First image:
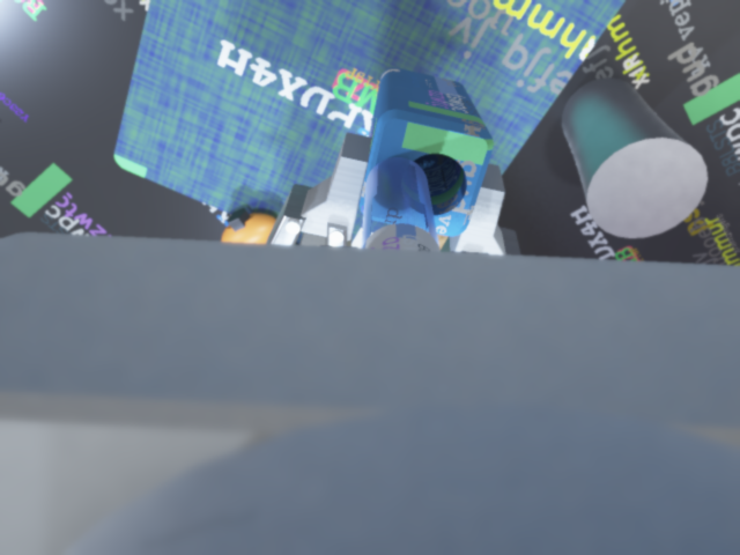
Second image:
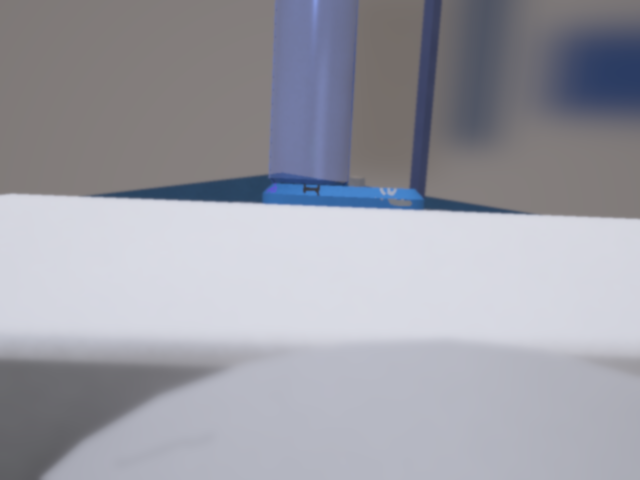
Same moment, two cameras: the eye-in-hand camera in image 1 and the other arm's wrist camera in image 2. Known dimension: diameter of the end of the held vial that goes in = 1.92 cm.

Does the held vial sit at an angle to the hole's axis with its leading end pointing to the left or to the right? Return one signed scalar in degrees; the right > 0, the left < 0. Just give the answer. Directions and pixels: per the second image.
0
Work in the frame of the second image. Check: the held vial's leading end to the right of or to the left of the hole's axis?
Left
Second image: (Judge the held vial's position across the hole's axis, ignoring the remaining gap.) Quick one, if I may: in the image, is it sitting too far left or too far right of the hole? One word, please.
left
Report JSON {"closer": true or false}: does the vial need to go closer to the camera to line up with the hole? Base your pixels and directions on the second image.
{"closer": false}
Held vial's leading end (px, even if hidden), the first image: (396, 186)
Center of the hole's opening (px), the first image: (434, 185)
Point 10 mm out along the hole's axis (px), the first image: (436, 196)
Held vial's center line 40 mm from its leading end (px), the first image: (399, 240)
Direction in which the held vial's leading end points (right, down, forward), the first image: [0.02, -0.48, 0.88]
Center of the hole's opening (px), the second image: (354, 186)
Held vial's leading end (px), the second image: (308, 184)
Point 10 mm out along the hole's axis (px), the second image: (356, 145)
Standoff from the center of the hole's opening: 0.2 mm
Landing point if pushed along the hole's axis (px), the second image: (308, 184)
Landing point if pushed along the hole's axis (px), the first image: (396, 186)
